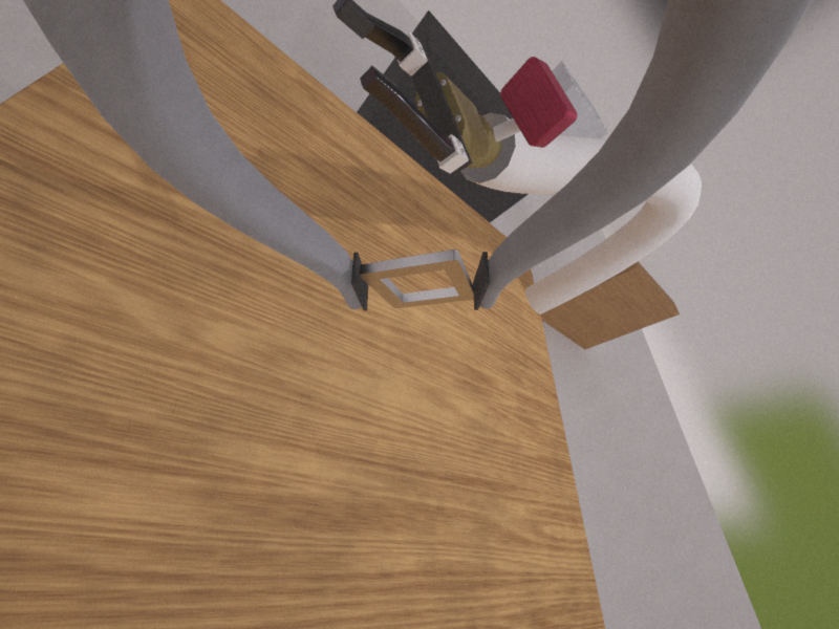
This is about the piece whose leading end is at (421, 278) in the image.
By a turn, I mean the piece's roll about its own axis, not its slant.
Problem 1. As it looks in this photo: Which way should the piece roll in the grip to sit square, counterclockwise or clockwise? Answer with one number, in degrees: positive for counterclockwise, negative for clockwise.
-17
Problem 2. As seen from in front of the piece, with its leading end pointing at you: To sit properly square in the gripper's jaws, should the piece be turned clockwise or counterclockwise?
counterclockwise
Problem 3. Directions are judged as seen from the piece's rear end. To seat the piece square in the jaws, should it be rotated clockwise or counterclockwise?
clockwise
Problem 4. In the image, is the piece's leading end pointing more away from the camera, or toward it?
away
